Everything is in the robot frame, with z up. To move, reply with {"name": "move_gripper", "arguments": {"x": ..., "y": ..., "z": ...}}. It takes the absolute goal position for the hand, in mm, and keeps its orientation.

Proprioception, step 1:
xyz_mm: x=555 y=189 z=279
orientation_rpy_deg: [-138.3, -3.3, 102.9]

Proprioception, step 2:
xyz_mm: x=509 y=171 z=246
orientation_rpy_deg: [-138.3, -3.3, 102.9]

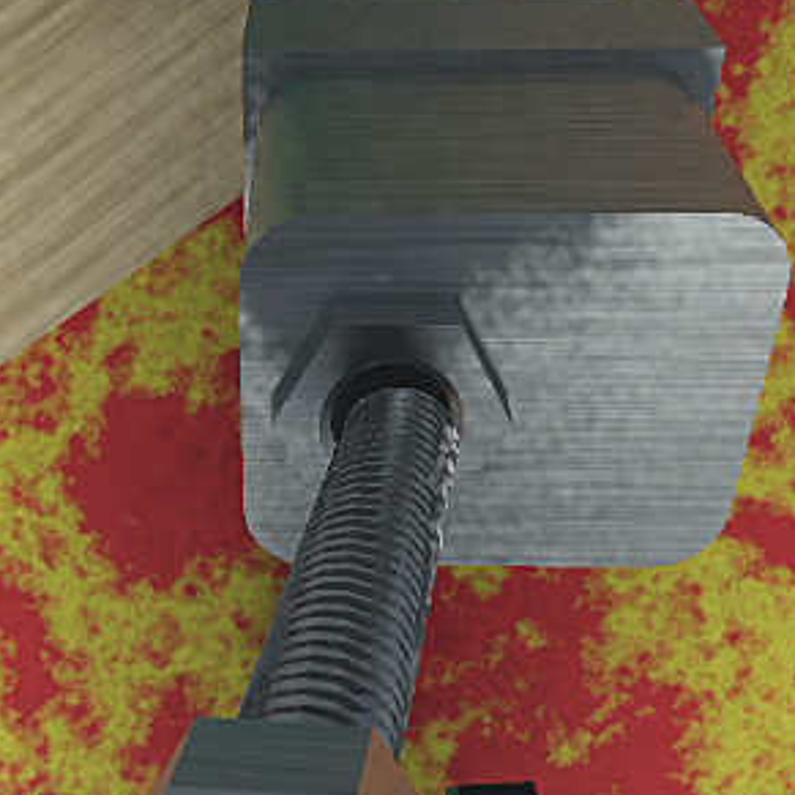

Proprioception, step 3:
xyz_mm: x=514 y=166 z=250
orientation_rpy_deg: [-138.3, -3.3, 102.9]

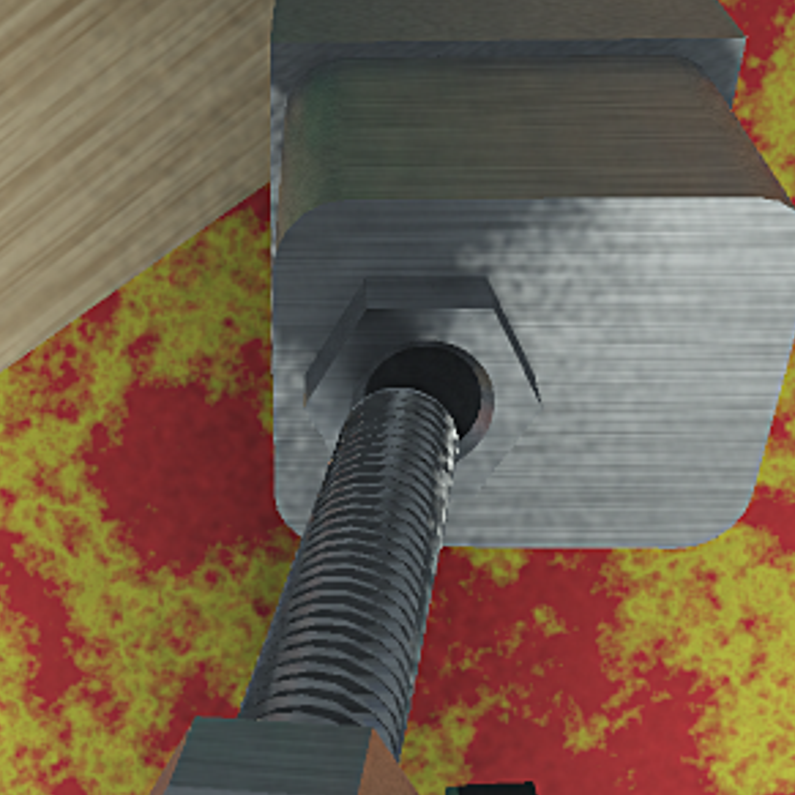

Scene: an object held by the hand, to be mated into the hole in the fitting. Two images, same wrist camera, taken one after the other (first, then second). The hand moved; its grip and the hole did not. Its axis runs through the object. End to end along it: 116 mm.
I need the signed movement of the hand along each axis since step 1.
x=-41 y=-23 z=-29
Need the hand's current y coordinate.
166 mm
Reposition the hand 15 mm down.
{"name": "move_gripper", "arguments": {"x": 514, "y": 166, "z": 235}}
